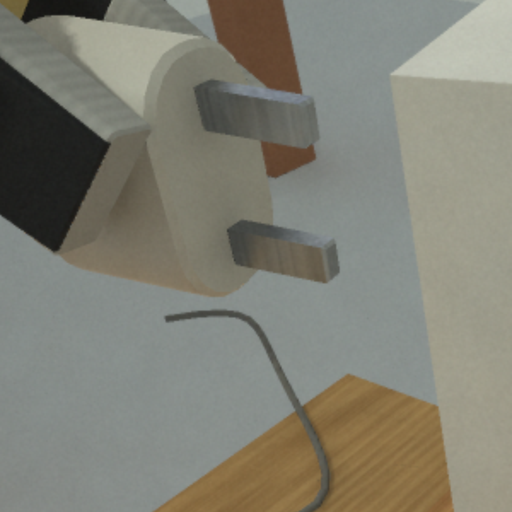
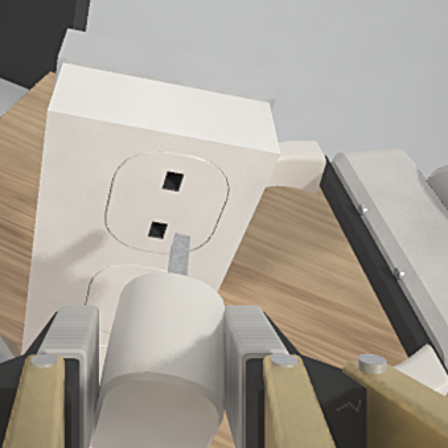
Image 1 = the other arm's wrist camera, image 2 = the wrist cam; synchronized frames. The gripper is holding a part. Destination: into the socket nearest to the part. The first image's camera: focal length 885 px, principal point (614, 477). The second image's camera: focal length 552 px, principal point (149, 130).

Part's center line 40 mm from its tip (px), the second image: (154, 412)
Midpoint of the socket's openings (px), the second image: (165, 206)
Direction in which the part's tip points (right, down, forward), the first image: [0.96, 0.22, -0.17]
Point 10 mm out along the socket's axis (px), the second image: (164, 231)
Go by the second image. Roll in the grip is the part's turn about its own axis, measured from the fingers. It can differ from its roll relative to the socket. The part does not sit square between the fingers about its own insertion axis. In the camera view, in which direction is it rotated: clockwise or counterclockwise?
Clockwise
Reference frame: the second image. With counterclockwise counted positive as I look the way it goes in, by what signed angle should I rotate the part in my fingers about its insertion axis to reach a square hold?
11°
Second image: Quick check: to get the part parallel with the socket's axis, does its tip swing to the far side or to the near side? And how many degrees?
Near side, 4 degrees
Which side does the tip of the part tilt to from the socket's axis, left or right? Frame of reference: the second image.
Right
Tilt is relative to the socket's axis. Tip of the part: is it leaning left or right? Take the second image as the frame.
Right.
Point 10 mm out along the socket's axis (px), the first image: (423, 213)
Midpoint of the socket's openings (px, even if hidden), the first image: (485, 219)
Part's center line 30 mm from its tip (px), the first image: (153, 163)
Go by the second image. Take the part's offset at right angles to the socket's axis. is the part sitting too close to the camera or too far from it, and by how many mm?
too close to the camera, 1.8 mm
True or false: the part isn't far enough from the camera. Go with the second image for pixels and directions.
True
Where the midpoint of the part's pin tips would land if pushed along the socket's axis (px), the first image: (480, 210)
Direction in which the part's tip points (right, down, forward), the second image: [0.12, -0.55, 0.83]
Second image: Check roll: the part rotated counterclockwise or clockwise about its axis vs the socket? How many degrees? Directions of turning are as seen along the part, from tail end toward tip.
Counterclockwise, 1 degree
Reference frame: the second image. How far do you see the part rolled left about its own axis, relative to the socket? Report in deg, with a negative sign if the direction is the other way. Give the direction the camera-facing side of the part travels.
1
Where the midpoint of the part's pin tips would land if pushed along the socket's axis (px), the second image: (172, 202)
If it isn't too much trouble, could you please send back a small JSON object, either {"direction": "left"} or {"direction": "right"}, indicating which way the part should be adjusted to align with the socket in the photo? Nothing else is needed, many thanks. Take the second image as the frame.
{"direction": "left"}
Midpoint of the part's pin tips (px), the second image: (171, 269)
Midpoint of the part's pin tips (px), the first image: (323, 195)
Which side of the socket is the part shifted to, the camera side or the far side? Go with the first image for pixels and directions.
The camera side, 2.6 mm.
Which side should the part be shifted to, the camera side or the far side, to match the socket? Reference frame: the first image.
The far side, 2.6 mm.
